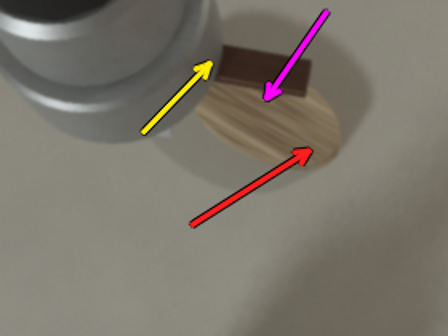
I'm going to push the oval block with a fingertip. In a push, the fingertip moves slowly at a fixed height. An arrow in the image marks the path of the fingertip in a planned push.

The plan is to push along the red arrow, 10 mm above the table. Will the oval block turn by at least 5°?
Yes.
